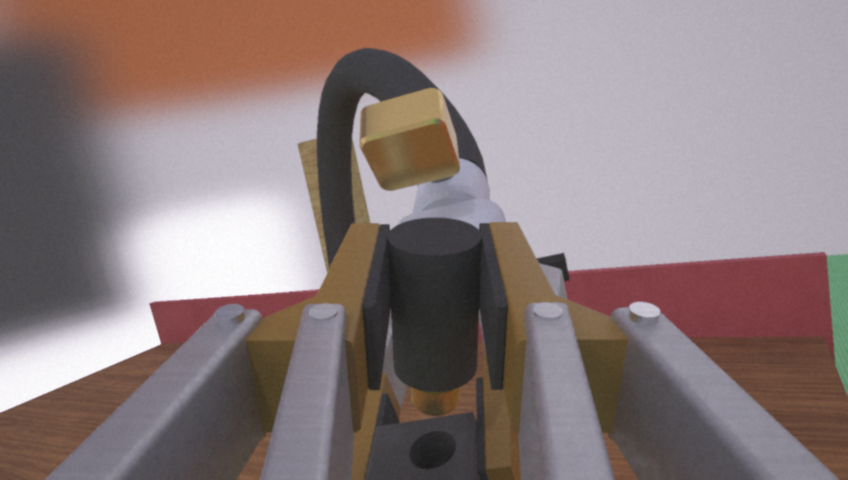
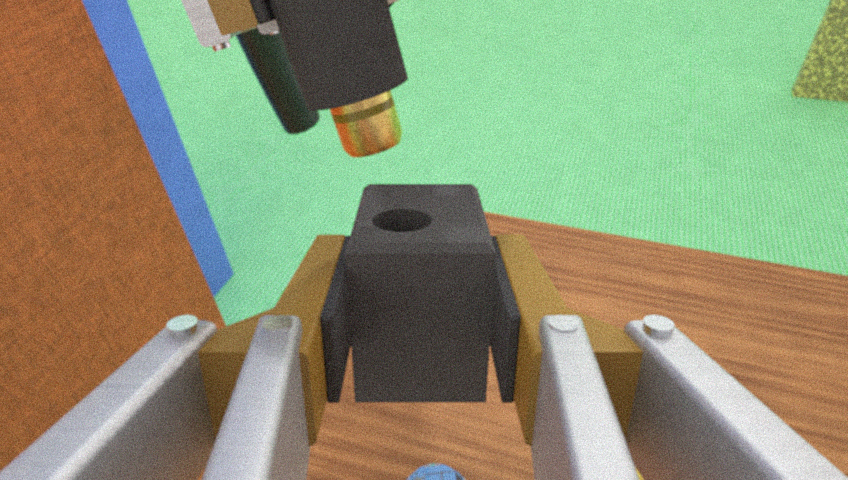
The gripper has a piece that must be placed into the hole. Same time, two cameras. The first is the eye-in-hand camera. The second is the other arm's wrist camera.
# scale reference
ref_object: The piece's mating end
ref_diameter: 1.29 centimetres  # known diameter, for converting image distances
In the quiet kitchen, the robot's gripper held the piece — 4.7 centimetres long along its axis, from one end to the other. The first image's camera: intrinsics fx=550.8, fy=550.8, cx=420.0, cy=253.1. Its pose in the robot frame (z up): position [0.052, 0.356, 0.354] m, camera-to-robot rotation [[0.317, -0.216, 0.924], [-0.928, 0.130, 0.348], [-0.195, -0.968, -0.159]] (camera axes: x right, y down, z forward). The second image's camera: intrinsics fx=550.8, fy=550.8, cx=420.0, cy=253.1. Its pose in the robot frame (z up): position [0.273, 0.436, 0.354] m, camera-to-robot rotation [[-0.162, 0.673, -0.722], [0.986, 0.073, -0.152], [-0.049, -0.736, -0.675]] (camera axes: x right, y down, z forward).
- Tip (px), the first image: (435, 400)
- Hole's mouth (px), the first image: (432, 449)
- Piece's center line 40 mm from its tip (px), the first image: (434, 263)
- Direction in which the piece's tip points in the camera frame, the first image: [0.02, 0.90, 0.43]
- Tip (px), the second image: (375, 146)
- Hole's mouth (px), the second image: (402, 219)
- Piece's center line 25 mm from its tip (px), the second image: (335, 22)
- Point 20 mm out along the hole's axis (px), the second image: (400, 130)
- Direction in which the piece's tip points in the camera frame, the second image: [0.26, 0.86, 0.45]
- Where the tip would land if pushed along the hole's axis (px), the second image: (377, 220)
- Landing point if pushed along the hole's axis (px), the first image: (451, 446)

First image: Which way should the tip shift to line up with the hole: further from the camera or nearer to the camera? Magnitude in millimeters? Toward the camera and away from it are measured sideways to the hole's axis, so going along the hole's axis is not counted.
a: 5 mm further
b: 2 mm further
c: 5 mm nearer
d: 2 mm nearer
b

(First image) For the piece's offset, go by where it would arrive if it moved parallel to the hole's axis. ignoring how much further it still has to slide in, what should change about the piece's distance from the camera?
make it farther

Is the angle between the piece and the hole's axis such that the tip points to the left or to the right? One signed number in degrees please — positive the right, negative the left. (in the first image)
-15
